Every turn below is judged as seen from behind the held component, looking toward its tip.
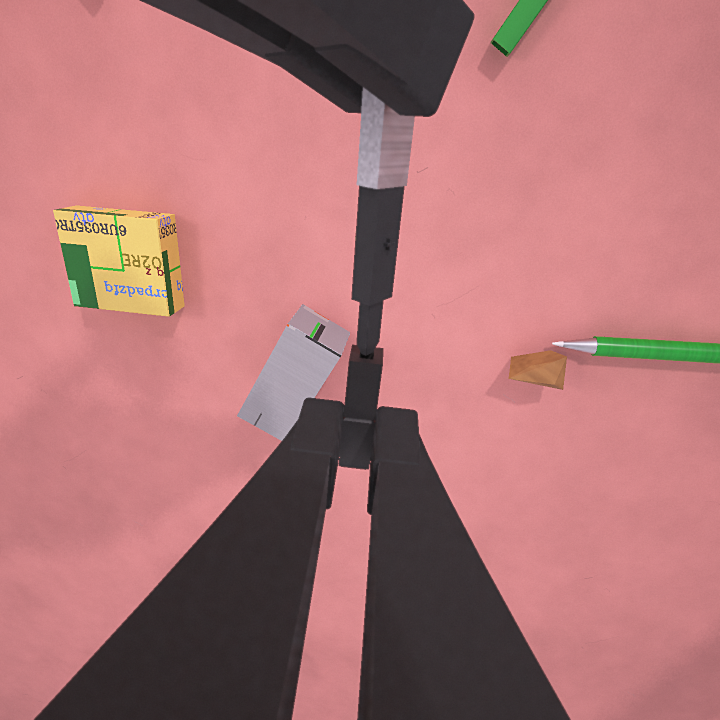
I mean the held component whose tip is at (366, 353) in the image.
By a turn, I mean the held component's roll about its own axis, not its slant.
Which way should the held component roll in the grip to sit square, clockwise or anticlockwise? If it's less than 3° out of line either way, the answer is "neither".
Clockwise
